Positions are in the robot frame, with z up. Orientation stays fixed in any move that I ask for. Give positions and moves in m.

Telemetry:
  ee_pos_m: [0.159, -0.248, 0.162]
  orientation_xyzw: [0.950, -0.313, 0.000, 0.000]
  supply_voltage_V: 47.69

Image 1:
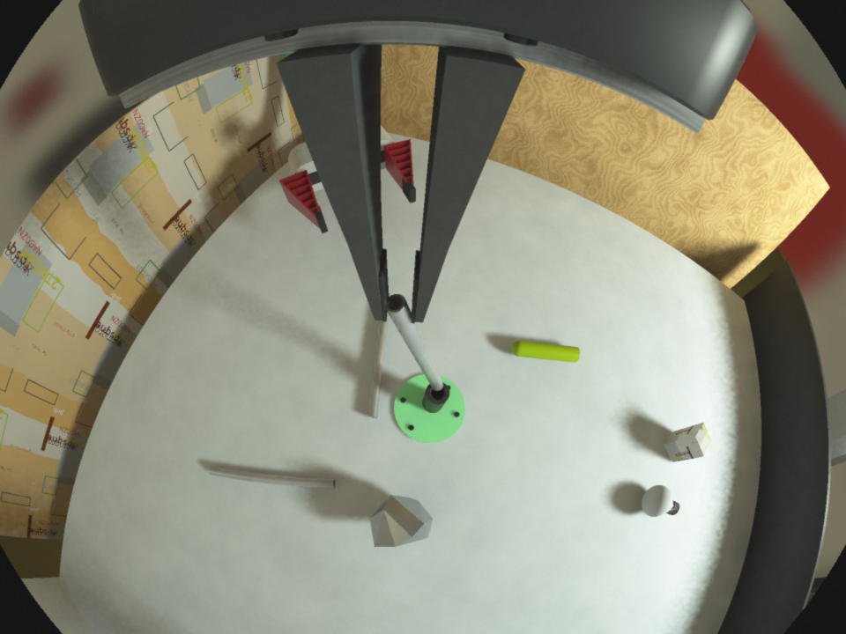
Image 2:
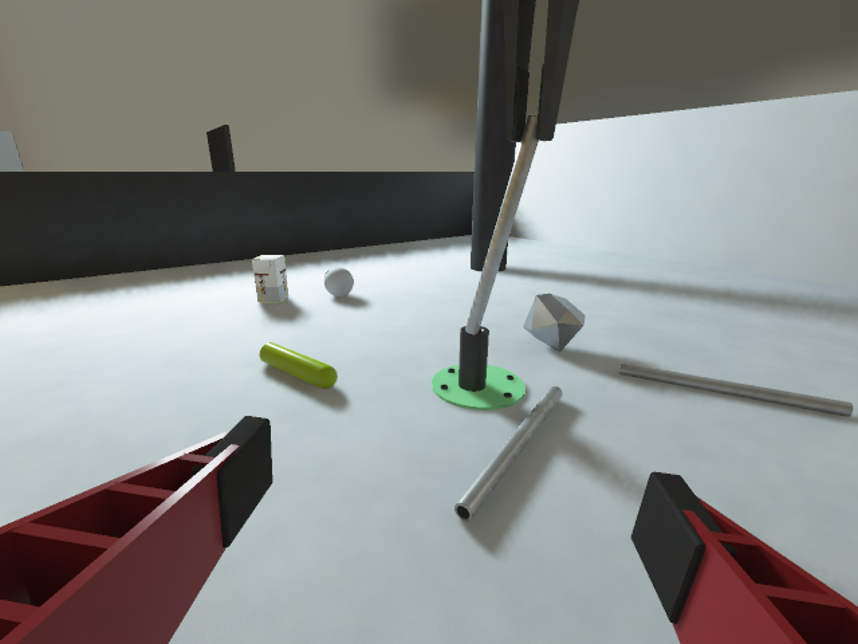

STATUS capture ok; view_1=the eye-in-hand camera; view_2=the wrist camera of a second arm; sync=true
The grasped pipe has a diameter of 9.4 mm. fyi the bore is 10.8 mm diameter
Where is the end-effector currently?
[0.159, -0.248, 0.162]

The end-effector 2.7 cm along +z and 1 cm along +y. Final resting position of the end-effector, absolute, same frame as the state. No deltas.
[0.159, -0.238, 0.189]
